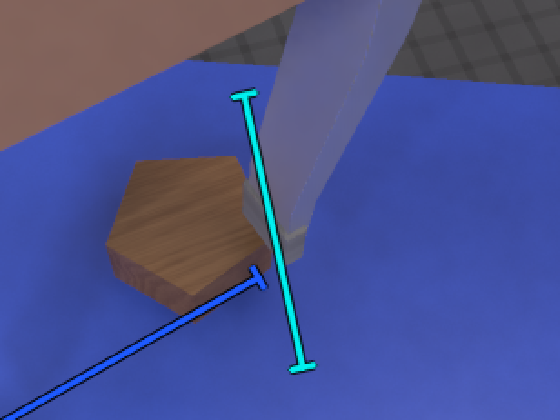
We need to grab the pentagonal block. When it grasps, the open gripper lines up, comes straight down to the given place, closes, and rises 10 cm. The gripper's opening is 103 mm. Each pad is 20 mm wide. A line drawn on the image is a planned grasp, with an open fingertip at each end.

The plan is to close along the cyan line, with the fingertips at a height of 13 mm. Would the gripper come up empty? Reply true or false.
false
